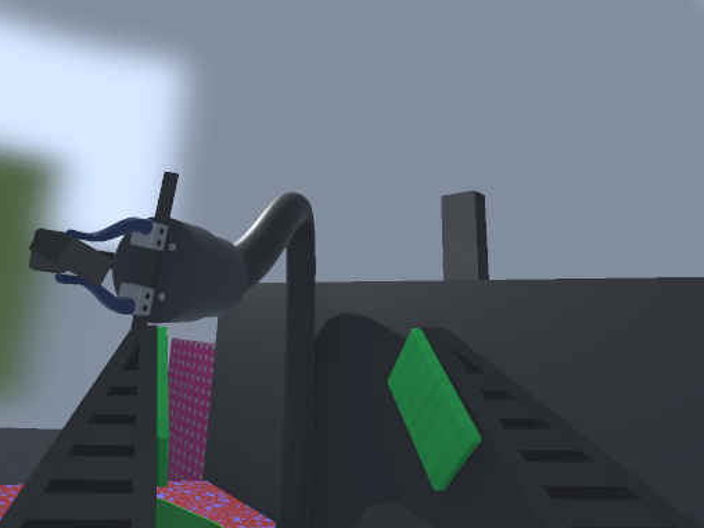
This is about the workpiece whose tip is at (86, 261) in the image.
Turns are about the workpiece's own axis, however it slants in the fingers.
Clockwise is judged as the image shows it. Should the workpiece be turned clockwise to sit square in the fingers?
No
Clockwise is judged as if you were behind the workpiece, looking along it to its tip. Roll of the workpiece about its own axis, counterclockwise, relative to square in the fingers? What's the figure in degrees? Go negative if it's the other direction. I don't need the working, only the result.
18
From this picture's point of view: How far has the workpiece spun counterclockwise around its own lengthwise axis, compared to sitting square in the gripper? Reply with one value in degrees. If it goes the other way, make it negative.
-18
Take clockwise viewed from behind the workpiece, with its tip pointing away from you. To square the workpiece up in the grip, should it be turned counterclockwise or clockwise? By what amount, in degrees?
Clockwise, 18 deg
